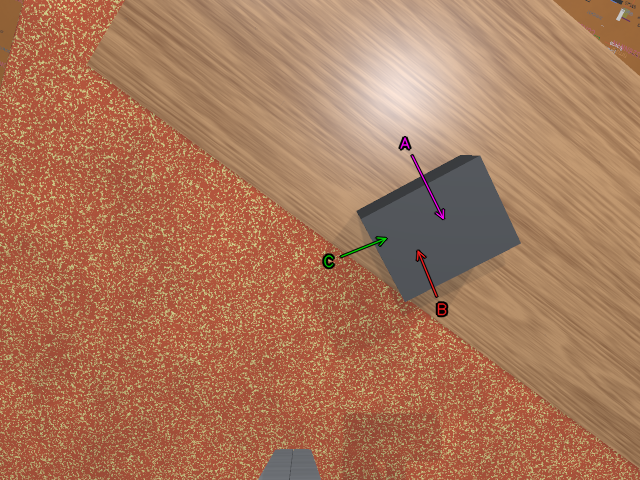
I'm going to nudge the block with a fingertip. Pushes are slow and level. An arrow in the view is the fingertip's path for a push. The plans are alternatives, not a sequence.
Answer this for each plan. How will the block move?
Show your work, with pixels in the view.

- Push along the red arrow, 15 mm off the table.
Center of mass: (433, 226)
Path: (436, 296) to (418, 251)
Looking along the push, its line passes 16 mm left of the center of mass.
Pushing on the left turns it clockwise.
Answer: It slides, and turns clockwise by about 20° (seen from above).

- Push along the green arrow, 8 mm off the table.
Center of mass: (433, 226)
Path: (341, 256) to (385, 238)
Looking along the push, its line passes 2 mm left of the center of mass.
That leaves almost no lever to turn it.
Answer: It slides along with almost no turn.
